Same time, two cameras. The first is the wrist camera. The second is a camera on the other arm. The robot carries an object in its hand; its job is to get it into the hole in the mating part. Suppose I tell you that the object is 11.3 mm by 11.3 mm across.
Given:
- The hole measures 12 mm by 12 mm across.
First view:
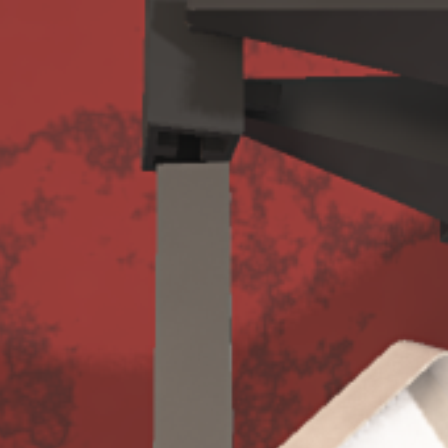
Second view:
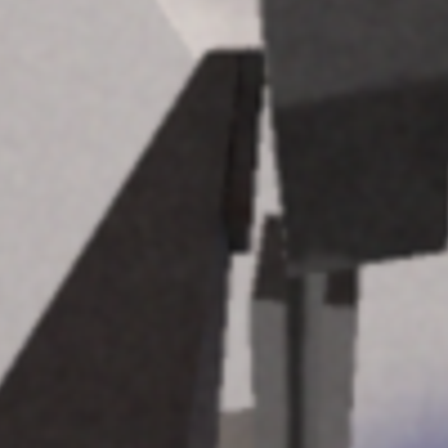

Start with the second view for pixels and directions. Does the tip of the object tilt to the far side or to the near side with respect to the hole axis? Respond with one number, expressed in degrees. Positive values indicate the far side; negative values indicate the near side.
0
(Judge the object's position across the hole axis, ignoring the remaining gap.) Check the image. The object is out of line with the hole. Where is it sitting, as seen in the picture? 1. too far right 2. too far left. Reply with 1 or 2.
2
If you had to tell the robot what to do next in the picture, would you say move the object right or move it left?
I'd say move it right.
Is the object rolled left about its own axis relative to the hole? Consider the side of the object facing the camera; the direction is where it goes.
yes
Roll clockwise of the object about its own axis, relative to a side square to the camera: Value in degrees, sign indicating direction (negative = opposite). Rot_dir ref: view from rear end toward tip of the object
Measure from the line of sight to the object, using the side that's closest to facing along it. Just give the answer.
-5
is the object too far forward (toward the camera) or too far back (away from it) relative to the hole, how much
too far forward, 0.9 mm
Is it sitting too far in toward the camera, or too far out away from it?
Too far in toward the camera
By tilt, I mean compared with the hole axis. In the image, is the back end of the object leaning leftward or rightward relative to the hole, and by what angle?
Leftward, 3°
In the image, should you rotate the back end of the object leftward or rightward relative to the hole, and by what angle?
Rightward, 3°
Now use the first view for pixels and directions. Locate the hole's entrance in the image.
[189, 153]
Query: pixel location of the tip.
[195, 181]
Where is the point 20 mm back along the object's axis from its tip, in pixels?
[195, 295]
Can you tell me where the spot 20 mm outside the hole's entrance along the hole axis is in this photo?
[188, 262]
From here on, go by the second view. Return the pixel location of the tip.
[308, 258]
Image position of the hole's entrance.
[356, 201]
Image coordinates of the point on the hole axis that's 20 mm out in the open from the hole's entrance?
[359, 312]
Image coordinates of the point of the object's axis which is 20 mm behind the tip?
[307, 362]
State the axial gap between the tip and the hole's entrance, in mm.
7.9
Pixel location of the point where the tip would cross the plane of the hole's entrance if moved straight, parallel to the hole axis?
[304, 211]
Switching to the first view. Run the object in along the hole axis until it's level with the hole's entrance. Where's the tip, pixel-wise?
[196, 137]
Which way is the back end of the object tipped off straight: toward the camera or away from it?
The back end is tipped toward the camera.
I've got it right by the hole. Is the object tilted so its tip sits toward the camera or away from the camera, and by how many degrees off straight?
Tip away from the camera, 3°
